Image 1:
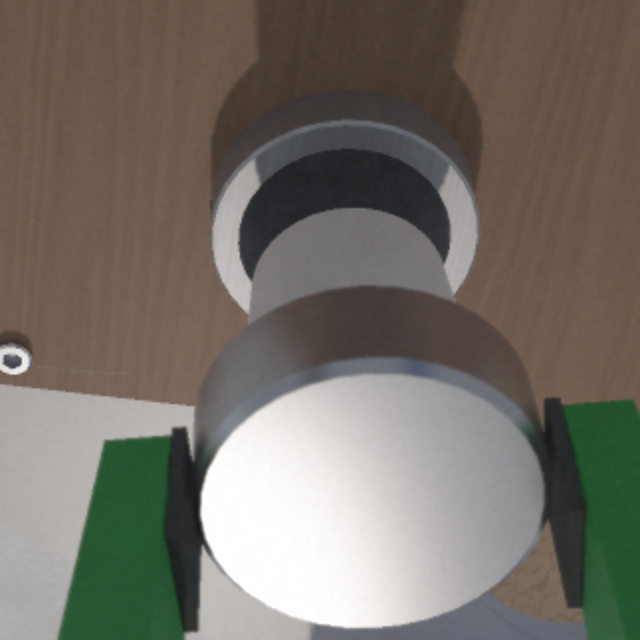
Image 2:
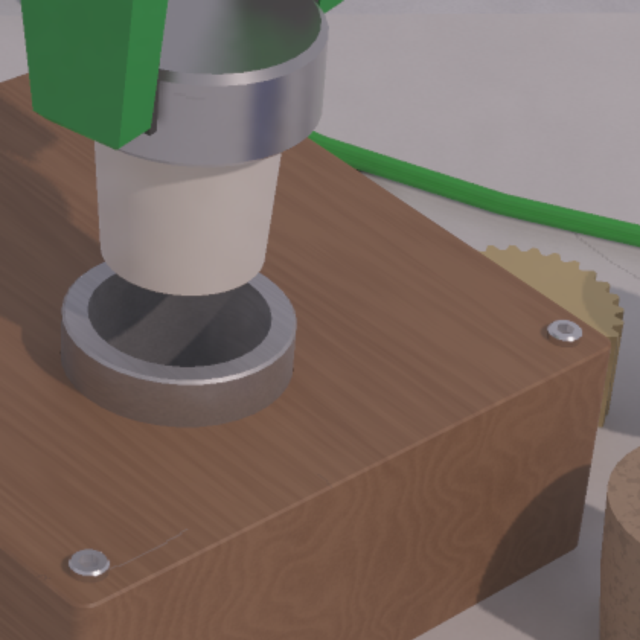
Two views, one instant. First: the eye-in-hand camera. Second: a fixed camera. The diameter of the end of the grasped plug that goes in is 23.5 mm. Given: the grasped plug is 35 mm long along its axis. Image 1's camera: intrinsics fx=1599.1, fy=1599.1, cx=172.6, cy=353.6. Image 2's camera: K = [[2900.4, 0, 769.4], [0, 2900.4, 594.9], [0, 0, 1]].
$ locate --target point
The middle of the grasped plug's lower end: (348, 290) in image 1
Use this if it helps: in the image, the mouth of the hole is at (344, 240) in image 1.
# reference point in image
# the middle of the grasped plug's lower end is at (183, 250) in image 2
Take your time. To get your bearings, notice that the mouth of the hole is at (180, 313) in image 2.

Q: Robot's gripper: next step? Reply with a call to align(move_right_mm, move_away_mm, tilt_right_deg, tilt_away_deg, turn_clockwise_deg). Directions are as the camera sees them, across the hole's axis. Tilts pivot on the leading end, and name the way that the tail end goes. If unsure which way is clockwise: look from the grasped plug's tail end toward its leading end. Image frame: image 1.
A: align(-0.1, 0.1, -1, 1, 0)
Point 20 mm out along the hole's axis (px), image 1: (352, 348)
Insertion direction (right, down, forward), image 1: [0.04, -0.61, 0.79]
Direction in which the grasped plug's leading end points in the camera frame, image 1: [0.03, -0.60, 0.80]
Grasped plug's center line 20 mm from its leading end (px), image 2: (189, 116)
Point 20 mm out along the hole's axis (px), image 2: (186, 185)
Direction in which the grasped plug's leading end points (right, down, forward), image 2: [-0.17, 0.77, 0.62]
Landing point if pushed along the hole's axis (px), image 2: (180, 312)
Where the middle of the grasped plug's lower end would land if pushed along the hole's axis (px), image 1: (344, 240)
